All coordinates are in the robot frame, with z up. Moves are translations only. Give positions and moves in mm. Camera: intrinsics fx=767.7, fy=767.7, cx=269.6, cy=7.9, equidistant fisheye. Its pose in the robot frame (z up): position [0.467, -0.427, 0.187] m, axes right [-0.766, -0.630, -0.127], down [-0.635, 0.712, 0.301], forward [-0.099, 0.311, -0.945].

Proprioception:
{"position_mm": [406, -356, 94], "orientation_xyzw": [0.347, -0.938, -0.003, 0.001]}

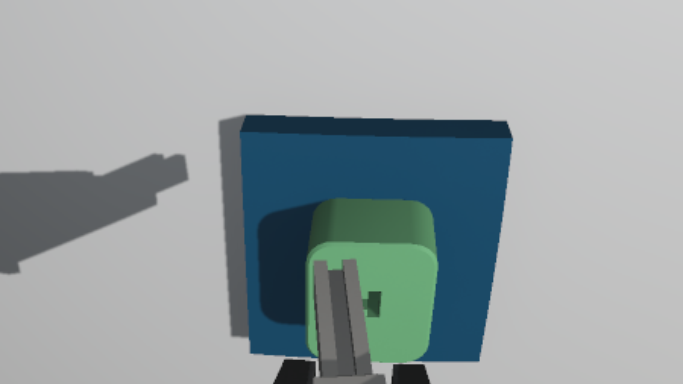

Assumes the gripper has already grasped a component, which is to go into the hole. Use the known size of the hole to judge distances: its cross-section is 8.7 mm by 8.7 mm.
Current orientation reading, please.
[0.347, -0.938, -0.003, 0.001]
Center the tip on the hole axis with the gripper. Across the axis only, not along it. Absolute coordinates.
[378, -333, 94]
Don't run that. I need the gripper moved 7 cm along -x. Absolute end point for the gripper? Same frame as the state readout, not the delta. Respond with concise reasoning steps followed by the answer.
Now at [406, -356, 94]
Move by [-70, 0, 0]
x: 406 - 70 = 336
y: -356 + 0 = -356
z: 94 + 0 = 94
Final answer: [336, -356, 94]
